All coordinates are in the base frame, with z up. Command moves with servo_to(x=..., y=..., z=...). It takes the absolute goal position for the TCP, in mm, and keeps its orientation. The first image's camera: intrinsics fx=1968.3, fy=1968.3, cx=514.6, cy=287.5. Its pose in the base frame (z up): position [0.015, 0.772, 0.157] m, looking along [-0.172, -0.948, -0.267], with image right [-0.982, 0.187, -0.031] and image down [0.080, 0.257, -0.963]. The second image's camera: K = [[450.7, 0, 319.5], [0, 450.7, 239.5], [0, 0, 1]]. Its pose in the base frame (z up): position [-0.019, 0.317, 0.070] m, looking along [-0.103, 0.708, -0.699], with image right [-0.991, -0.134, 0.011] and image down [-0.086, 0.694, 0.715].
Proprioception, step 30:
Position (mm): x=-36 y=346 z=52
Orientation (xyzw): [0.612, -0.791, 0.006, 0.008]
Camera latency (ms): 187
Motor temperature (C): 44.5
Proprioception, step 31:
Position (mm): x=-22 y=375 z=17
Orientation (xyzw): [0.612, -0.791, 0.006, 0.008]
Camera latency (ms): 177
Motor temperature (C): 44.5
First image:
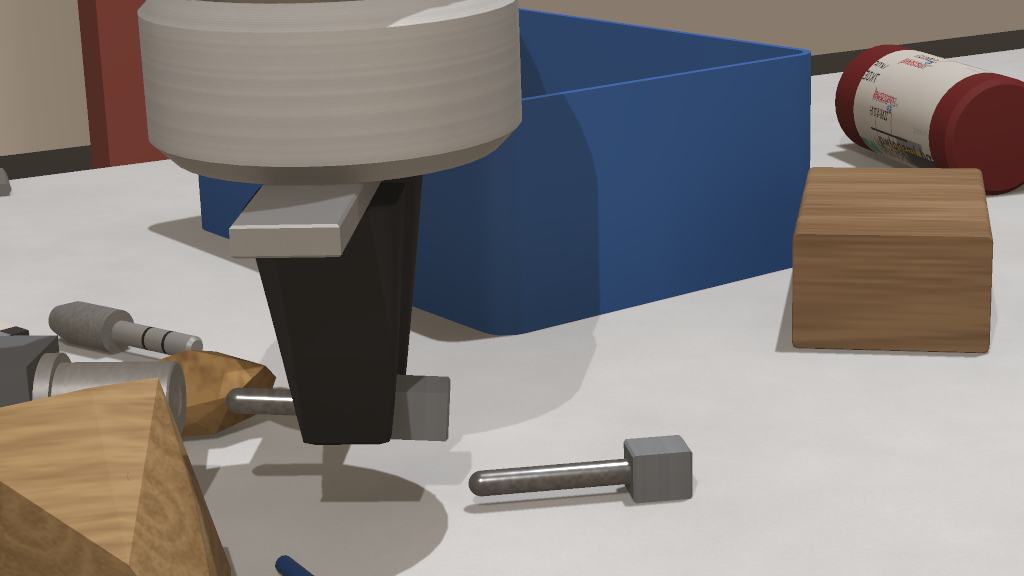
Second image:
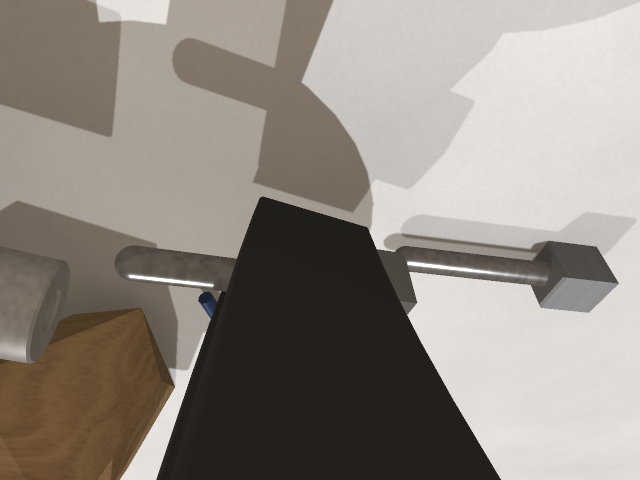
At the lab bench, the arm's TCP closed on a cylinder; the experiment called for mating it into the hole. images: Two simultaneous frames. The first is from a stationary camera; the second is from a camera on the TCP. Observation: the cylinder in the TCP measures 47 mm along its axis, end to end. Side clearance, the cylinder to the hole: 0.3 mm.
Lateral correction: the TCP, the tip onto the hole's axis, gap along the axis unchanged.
servo_to(x=-19, y=386, z=21)
